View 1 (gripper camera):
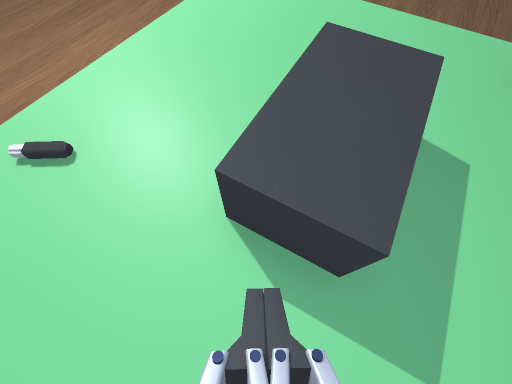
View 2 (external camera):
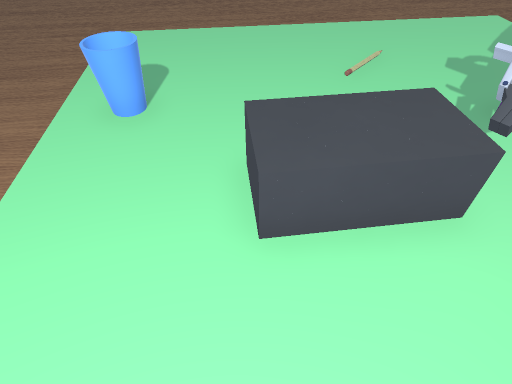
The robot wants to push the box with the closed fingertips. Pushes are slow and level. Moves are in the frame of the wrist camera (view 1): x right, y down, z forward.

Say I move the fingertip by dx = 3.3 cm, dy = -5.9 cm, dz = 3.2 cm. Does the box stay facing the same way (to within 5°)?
Yes.

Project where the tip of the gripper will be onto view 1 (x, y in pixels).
[308, 197]
